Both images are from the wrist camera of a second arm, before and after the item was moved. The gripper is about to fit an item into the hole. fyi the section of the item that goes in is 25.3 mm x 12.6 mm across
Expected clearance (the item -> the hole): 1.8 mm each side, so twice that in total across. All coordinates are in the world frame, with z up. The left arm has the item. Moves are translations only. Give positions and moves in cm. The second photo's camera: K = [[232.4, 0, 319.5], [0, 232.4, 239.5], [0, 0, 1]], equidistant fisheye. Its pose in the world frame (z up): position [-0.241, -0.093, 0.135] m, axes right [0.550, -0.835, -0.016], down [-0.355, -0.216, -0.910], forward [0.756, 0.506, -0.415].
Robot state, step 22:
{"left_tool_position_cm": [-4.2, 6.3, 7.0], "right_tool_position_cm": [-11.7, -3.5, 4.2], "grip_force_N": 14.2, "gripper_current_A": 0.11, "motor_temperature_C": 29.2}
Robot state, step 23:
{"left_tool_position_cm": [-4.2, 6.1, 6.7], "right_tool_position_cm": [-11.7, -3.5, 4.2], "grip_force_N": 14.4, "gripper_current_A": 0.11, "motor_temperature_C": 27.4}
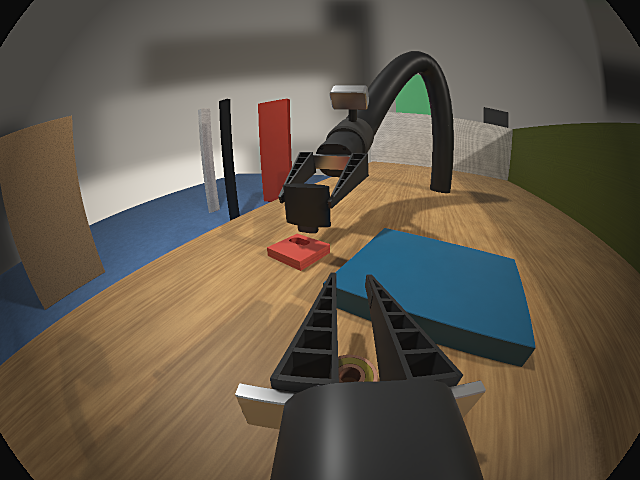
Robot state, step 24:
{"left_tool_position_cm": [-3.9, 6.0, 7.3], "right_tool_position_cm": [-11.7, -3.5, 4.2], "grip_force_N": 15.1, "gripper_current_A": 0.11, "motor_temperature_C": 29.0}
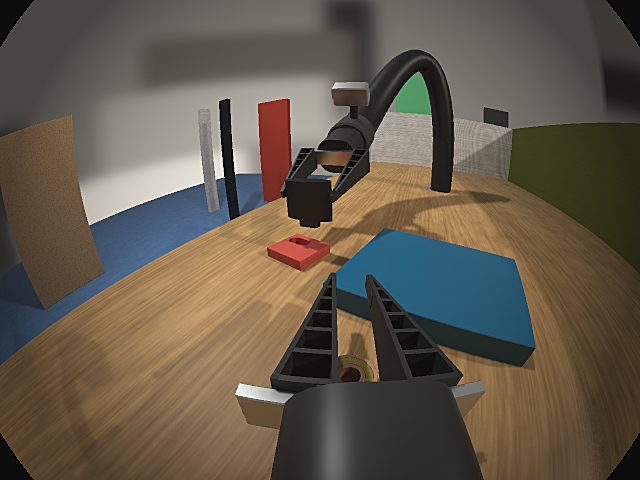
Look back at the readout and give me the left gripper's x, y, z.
[-3.9, 6.0, 7.3]
